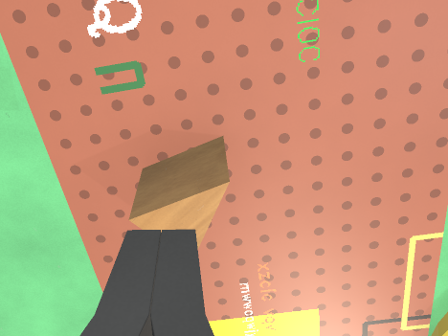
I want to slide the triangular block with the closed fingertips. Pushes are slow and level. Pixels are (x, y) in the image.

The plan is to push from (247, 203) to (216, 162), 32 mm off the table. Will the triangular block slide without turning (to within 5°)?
No.
